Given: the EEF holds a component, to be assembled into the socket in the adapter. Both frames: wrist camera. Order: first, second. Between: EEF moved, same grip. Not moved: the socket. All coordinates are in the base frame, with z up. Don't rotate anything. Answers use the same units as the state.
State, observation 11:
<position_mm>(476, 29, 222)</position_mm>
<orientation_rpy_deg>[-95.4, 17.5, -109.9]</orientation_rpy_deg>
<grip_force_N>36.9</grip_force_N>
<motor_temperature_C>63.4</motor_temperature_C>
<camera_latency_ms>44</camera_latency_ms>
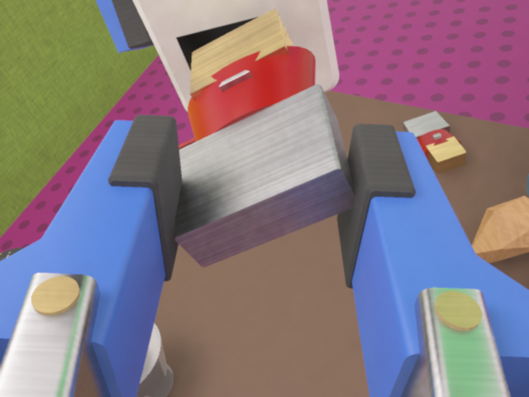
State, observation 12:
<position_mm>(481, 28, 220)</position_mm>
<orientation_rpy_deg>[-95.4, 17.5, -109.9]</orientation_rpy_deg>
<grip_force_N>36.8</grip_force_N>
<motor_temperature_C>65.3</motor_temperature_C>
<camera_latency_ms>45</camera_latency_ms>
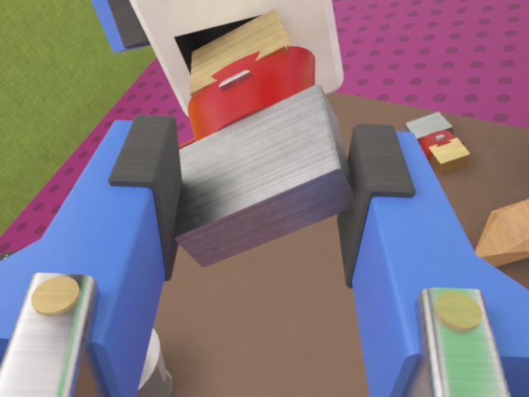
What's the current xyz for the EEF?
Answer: (481, 28, 220)
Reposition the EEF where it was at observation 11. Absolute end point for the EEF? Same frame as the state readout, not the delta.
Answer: (476, 29, 222)
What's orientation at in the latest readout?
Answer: [-95.4, 17.5, -109.9]
